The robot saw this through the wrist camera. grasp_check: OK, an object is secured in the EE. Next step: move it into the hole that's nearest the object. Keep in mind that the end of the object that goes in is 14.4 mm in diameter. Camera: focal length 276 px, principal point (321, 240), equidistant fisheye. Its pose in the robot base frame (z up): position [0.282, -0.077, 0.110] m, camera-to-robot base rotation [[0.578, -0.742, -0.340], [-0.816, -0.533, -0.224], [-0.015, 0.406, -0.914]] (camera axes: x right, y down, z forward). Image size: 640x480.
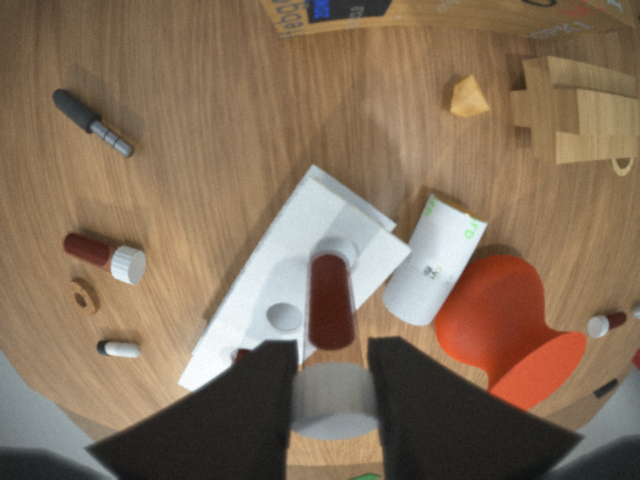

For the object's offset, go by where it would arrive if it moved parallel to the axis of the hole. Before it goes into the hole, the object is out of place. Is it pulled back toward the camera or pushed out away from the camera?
Pushed out
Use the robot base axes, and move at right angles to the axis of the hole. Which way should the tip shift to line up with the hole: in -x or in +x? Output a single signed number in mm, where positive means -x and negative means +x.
-3.1
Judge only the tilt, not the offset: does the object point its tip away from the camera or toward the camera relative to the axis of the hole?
toward
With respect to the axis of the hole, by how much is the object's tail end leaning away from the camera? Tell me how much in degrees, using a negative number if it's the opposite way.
8
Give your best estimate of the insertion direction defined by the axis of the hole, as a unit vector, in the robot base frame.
[0.00, 0.00, -1.00]
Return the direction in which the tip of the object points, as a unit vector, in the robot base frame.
[0.10, 0.09, -0.99]
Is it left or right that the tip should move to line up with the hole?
right
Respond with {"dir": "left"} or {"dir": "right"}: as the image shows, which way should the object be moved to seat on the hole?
{"dir": "right"}
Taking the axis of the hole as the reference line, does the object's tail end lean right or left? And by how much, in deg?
right, 1 degree
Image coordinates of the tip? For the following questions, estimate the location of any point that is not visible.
(328, 265)
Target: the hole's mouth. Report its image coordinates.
(334, 258)
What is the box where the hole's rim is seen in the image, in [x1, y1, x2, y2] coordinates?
[313, 238, 356, 277]
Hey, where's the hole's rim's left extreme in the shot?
(313, 259)
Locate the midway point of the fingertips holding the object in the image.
(332, 348)
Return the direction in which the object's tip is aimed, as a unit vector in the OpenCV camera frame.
[0.00, -0.52, 0.85]
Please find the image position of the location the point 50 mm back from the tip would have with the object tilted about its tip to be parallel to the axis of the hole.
(329, 389)
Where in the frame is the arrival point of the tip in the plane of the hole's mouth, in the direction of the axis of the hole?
(328, 264)
